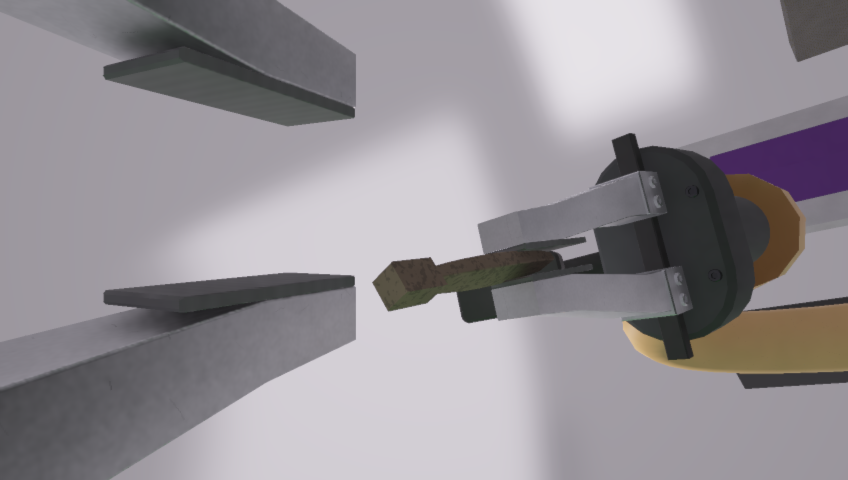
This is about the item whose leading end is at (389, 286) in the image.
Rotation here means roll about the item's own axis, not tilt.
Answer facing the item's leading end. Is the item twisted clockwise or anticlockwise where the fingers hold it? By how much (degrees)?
anticlockwise, 24°
